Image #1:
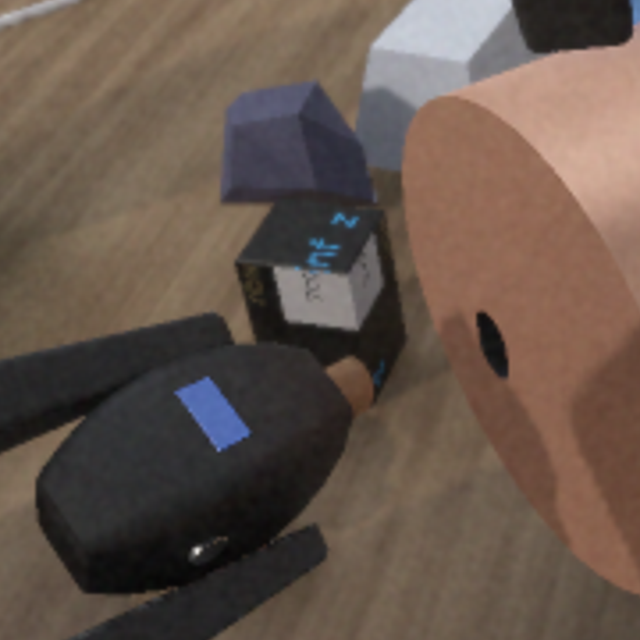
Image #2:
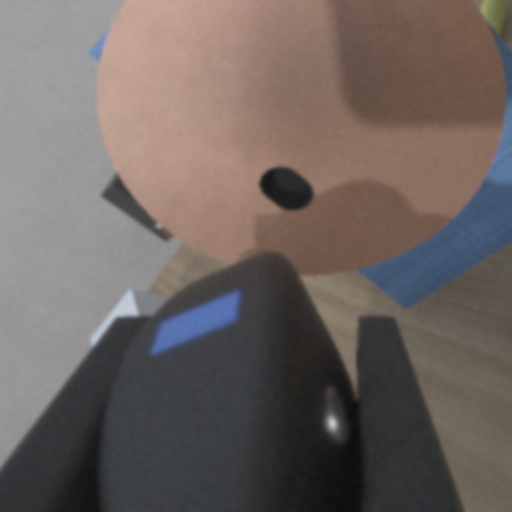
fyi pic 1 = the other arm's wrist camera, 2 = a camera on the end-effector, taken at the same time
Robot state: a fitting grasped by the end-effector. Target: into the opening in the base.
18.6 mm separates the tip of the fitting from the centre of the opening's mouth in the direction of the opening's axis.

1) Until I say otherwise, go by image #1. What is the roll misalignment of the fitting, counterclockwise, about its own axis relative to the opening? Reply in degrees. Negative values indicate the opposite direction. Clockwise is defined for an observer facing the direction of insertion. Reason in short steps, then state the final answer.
Across its tip, its midline runs from (345, 367) to (372, 400)
Matched to the opening, that would run from (345, 372) to (372, 395)
So it's rolled about 20° clockwise
Answer: -20
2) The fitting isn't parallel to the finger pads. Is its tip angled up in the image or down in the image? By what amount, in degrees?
4 degrees up
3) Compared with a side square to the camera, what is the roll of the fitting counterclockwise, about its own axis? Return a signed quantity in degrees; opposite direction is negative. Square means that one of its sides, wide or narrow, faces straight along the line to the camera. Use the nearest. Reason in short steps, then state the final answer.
Across its tip, its midline runs from (345, 367) to (372, 400)
Square to the camera, that would run from (348, 363) to (369, 403)
So it's rolled about 24° counterclockwise
Answer: 24
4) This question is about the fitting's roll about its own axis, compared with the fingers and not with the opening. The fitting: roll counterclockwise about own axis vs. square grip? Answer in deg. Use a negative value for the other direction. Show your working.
Across its tip, its midline runs from (345, 367) to (372, 400)
Square in the fingers, that would run from (348, 363) to (369, 403)
So it's rolled about 23° counterclockwise
Answer: 23
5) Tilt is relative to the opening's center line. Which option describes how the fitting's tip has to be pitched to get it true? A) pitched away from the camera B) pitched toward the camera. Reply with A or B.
B
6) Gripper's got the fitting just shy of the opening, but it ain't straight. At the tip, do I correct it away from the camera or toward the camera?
Toward
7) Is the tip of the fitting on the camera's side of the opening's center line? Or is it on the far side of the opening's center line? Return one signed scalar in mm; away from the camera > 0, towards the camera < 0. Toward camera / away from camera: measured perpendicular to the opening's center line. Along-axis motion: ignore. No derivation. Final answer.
1.6
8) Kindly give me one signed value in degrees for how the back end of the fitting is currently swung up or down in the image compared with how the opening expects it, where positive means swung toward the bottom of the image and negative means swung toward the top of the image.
+2°
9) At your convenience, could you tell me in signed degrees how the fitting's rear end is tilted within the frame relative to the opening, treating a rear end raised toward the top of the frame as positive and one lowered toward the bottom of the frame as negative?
-2°
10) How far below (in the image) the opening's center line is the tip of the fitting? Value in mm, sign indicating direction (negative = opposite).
-2.9
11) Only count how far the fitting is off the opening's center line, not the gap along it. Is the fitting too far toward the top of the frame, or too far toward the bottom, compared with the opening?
Too far toward the top
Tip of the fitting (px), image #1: (358, 383)
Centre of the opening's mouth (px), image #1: (492, 345)
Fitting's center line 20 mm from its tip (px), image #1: (224, 453)
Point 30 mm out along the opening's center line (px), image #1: (290, 440)
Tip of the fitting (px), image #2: (259, 272)
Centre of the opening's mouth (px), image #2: (286, 189)
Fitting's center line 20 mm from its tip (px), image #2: (247, 382)
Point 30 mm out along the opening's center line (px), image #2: (272, 331)
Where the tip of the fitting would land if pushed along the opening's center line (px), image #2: (270, 195)
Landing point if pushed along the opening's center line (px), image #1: (480, 327)
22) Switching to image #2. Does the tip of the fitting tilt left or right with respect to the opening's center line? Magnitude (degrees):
1 degree left
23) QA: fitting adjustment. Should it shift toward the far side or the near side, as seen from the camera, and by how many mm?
Near side, 1.9 mm
